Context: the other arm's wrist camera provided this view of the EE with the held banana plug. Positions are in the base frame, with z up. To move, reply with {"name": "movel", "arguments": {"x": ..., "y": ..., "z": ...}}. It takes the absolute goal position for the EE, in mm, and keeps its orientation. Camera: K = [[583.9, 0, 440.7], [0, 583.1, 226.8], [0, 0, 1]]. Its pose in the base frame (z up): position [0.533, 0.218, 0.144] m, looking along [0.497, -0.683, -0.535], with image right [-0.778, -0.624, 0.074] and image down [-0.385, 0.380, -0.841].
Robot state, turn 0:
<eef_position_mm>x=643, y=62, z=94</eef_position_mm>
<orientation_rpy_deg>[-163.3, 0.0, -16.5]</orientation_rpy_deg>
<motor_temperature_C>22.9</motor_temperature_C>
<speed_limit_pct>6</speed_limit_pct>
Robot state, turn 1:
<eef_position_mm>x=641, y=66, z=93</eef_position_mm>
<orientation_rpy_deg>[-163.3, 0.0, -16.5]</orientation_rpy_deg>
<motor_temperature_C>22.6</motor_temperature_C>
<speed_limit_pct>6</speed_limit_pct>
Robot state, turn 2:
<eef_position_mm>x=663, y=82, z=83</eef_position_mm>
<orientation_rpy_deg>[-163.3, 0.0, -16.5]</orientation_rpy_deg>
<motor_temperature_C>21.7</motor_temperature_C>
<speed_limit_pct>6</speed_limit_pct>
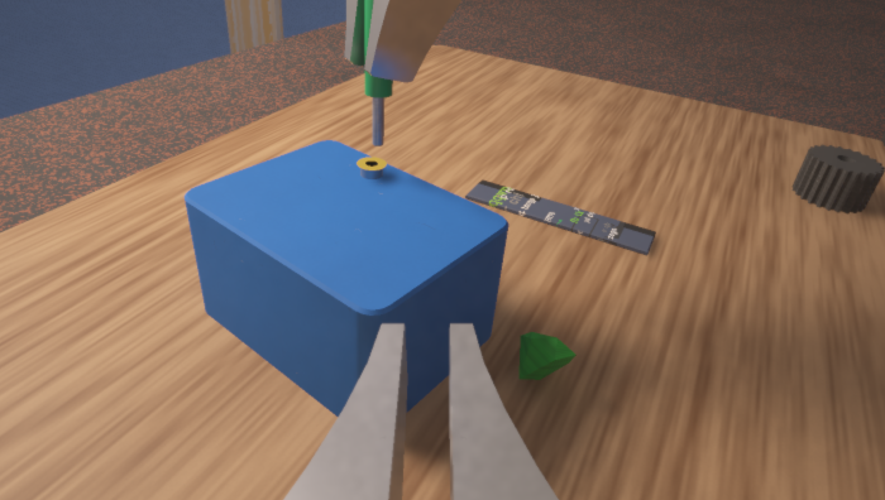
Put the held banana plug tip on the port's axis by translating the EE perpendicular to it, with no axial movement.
{"name": "movel", "arguments": {"x": 664, "y": 84, "z": 83}}
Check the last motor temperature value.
21.7 C
